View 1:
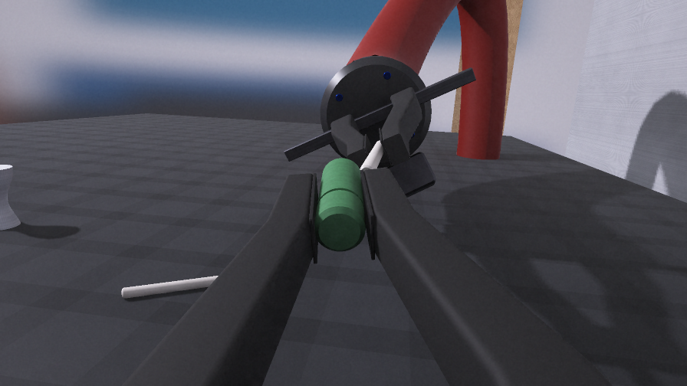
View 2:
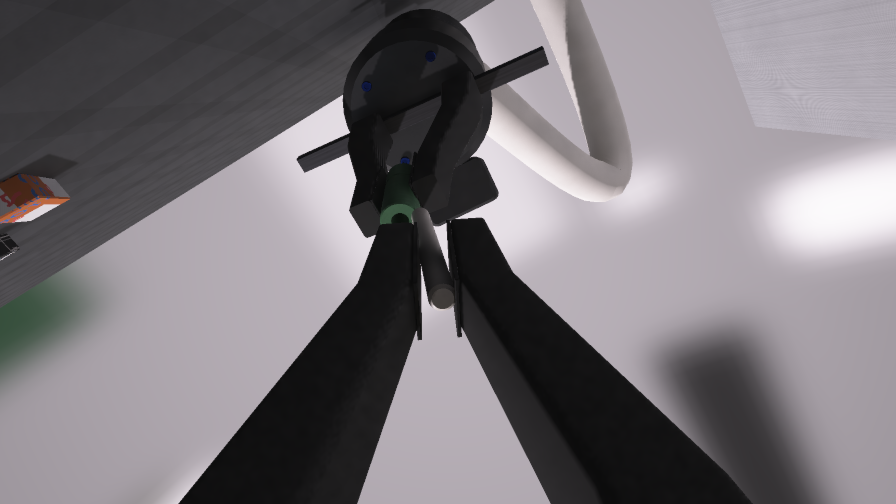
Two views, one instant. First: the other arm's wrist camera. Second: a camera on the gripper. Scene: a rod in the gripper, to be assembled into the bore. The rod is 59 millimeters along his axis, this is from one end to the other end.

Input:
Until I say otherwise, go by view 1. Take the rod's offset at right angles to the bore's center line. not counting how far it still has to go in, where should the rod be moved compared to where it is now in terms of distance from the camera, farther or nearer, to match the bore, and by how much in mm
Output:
nearer, 2.3 mm

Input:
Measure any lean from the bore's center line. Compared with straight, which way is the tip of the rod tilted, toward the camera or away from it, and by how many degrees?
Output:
Toward the camera, 9°

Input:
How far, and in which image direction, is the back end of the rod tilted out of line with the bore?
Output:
9° to the right

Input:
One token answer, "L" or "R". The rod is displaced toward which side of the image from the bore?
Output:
R
